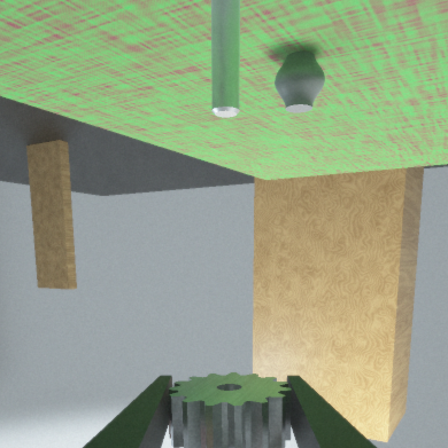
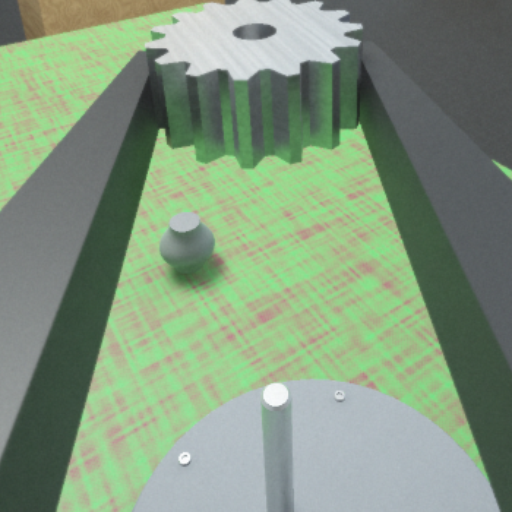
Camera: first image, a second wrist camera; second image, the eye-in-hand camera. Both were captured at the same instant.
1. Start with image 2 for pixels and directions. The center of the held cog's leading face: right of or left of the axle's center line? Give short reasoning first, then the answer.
Leading end at [259, 109], axle at [275, 394]
Gap along the axis ≈ 90.2 mm
Pushed straight on, it lands at [271, 391]
Its miss has a component of 3.8 px left
Scale that way ≈ 3.56 px/mm
Offset = 3.8 / 3.56 = 1.1 mm
Answer: Left
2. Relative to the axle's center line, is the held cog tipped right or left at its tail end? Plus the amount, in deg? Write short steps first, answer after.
Leading end at [259, 109]
10 mm back along its center line: [256, 68]
If it were straight, that would be at [257, 67]
The difference has a component of 0.8 px left
At about 4.78 px/mm, that's 0.8 / 4.78 = 0.2 mm
Its tail end leans asin(0.2 / 10) = 1° that way, so its leading end points right
Answer: 1 deg left
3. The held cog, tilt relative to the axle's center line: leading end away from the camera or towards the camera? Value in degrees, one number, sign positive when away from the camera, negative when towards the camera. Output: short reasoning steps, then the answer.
If it were straight, the held cog would be seen about 61° from end-on
It's seen about 61° from end-on
Its tail end leans 61 - 61 = 0°
Answer: 0
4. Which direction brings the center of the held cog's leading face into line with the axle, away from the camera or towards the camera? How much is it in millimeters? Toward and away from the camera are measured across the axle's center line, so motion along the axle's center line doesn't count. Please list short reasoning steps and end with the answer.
Image 2: leading end at [259, 109], axle at [275, 394]
Image 1: leading end at [229, 387], axle at [225, 114]
Let g be the gap along the axis, d the offset away from image 2's camera, and s the offset to the right in image 2
s ≈ -1.1 mm
In image 2 it looks 54.3 mm out along the axis: 0.59 g + 0.8 d = 54.3
In image 1 it looks 87.2 mm out along the axis: 0.96 g + 0.27 d = 87.2
Solving: g = 90.5 mm, d = 1.1 mm
Answer: 1.1 mm towards
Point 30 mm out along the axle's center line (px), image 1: [225, 212]
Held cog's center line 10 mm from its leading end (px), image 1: [229, 414]
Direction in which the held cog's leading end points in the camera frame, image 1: [-0.02, -0.98, -0.18]
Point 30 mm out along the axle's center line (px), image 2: [272, 316]
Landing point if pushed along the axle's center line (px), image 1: [229, 115]
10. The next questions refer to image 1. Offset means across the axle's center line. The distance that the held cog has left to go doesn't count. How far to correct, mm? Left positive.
1.1 mm
